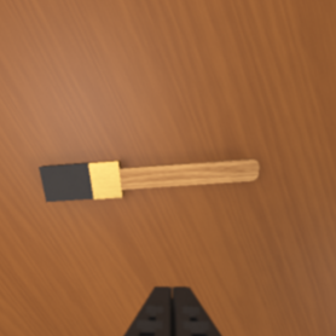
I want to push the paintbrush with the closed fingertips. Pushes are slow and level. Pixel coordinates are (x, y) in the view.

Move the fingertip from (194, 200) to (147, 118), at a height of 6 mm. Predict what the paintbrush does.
It slides, and turns counterclockwise by about 40° (seen from above).
